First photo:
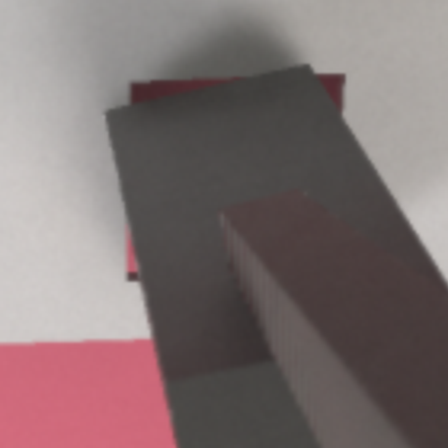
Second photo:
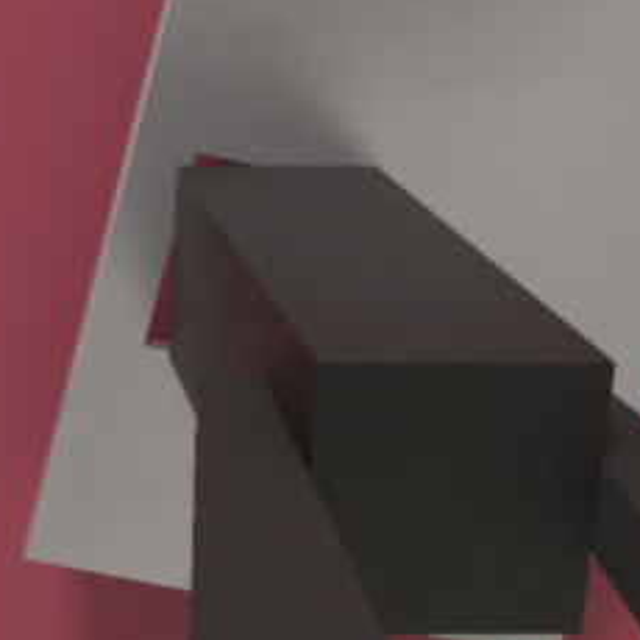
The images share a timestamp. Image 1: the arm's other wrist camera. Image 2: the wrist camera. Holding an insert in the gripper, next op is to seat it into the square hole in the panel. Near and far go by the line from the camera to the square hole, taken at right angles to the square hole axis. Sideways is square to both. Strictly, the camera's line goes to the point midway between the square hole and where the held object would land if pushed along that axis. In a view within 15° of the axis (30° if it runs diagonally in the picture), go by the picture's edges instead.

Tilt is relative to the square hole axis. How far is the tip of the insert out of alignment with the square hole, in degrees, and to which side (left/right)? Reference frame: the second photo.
2 degrees, left

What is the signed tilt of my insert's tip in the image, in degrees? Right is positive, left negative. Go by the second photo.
-2°

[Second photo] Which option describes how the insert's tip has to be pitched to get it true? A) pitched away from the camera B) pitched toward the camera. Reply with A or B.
B

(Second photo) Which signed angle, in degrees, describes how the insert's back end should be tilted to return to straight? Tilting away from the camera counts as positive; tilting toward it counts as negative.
+2°

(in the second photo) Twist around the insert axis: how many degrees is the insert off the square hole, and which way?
12°, counterclockwise

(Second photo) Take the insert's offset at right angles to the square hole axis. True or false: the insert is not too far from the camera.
True

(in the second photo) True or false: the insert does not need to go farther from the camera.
False
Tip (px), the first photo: (223, 183)
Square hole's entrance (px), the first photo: (233, 180)
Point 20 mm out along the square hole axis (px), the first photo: (261, 232)
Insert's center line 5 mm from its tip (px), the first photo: (227, 195)
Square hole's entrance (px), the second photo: (267, 271)
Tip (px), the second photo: (270, 262)
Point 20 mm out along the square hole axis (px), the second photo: (296, 319)
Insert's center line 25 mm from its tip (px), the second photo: (310, 315)
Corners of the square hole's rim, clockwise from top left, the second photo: (195, 152), (394, 194), (335, 384), (143, 345)
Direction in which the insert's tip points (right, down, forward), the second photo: [-0.01, -0.33, 0.94]
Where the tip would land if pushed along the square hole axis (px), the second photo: (269, 261)
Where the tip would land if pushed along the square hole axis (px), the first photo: (222, 181)
